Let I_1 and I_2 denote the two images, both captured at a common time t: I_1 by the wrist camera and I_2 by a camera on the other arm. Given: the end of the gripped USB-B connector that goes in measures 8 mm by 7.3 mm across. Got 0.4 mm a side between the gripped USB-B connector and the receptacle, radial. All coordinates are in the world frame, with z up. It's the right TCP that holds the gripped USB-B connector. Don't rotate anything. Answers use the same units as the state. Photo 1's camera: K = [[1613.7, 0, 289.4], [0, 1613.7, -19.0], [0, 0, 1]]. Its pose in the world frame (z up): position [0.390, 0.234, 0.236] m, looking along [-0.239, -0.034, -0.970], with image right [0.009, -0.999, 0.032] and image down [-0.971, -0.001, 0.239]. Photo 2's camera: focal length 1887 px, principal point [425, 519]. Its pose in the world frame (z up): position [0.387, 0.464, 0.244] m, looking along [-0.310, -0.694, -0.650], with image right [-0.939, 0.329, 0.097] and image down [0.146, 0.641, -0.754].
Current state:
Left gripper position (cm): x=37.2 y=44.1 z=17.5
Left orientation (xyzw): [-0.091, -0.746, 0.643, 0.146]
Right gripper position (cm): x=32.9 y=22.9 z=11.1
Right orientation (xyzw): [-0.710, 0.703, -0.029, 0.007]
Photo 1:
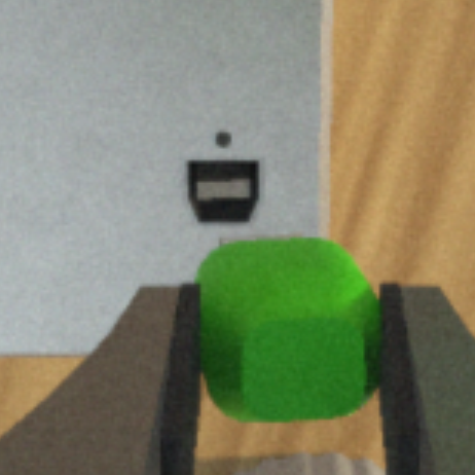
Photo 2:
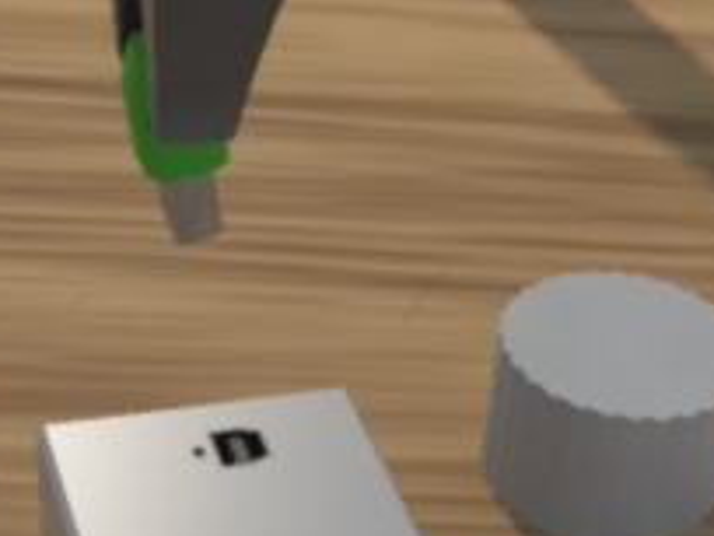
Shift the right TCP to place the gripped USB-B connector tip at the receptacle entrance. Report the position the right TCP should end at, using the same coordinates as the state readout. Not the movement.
x=32.2 y=23.3 z=7.2
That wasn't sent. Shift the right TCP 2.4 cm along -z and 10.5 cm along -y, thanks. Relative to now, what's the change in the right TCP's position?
x=0.0 y=-10.5 z=-2.4
